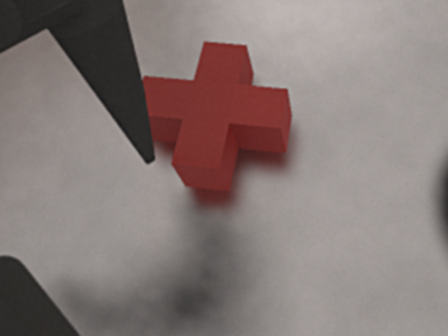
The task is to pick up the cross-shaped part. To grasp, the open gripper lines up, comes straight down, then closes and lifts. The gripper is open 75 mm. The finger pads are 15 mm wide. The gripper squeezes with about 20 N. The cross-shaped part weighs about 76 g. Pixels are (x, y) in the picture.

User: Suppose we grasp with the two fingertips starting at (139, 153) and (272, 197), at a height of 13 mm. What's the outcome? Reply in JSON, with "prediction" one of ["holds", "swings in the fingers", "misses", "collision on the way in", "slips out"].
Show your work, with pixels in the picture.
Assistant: Way in: clear.
The fingers overlap it by 15 mm from their tips.
Width at the pads: 25 mm
Once gripped, the pads press on it about 5° from head-on.
Weight: about 76 g
Center of mass: (216, 114), 34 mm horizontally from the middle of where it's gripped
The pads can hold that.
Answer: {"prediction": "holds"}
